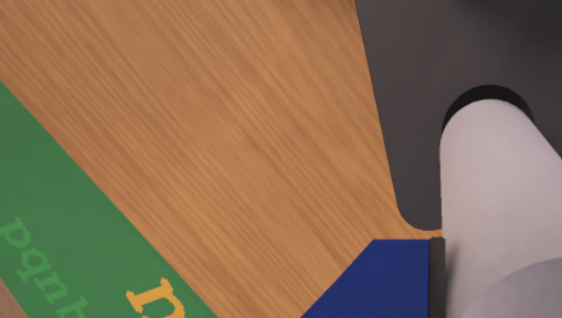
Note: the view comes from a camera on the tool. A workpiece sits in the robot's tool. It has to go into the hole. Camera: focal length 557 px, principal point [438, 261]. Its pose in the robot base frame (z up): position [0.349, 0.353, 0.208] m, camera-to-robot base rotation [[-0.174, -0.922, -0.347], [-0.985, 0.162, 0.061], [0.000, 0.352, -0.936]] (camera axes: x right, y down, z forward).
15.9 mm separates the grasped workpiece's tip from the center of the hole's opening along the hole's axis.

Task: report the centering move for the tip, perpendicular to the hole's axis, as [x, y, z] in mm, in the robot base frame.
[1.3, -1.5, 0.0]
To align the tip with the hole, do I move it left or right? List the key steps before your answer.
Tip at [488, 148], hole at [488, 133]
Gap along the axis ≈ 15.9 mm
Pushed straight in, it lands at [483, 139]
Its miss has a component of 4.7 px left
Scale that way ≈ 3.65 px/mm
Offset = 4.7 / 3.65 = 1.3 mm
Answer: Right
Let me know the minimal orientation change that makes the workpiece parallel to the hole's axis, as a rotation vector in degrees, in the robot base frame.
[0, 4, 0]
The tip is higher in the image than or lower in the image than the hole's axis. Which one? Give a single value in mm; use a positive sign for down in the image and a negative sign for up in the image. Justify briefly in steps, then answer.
Tip at [488, 148], hole at [488, 133]
Gap along the axis ≈ 15.9 mm
Pushed straight in, it lands at [483, 139]
Its miss has a component of 5.7 px down in the image
Scale that way ≈ 3.7 px/mm
Offset = 5.7 / 3.7 = 1.5 mm
Answer: +1.5
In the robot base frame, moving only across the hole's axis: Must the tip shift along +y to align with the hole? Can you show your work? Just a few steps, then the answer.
Move right ≈ 1.3 mm, along [-0.17, -0.98, 0.00]
Move down in the image ≈ -1.6 mm, along [-0.98, 0.17, 0.00]
y: 1.3 × -0.98 + -1.6 × 0.17 = -1.5 mm
Answer: No
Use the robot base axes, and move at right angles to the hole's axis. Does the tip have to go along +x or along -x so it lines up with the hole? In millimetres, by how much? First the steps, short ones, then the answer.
Move right ≈ 1.3 mm, along [-0.17, -0.98, 0.00]
Move down in the image ≈ -1.6 mm, along [-0.98, 0.17, 0.00]
x: 1.3 × -0.17 + -1.6 × -0.98 = 1.3 mm
Answer: +x, 1.3 mm
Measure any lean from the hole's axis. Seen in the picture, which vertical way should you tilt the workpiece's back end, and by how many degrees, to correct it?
Up, 4°
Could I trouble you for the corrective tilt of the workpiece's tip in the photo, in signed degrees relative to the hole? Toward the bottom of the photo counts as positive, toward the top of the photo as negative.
+4°
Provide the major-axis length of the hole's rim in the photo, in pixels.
97 px
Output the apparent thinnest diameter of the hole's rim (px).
93 px
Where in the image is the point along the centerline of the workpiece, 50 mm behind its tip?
[514, 220]
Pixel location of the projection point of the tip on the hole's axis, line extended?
[493, 142]
